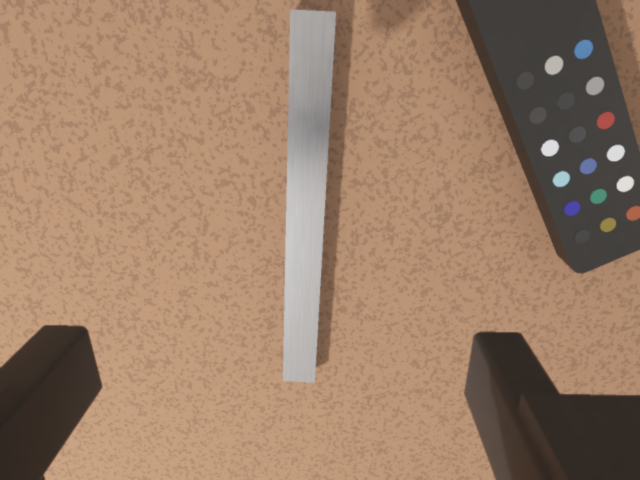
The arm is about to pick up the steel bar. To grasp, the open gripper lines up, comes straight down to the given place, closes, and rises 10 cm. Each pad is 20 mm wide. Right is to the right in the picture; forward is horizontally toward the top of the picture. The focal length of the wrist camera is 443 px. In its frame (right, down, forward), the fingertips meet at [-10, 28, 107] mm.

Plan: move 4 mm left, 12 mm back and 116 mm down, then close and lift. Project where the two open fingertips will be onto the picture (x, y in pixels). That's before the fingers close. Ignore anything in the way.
[210, 222] and [390, 223]

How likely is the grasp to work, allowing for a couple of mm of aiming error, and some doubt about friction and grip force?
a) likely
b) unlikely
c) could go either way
c

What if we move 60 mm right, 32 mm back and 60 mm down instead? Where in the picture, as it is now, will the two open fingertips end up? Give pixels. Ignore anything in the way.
[339, 325] and [568, 329]

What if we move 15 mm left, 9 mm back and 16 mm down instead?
[80, 342] and [391, 347]

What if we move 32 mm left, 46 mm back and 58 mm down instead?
[113, 352] and [331, 355]
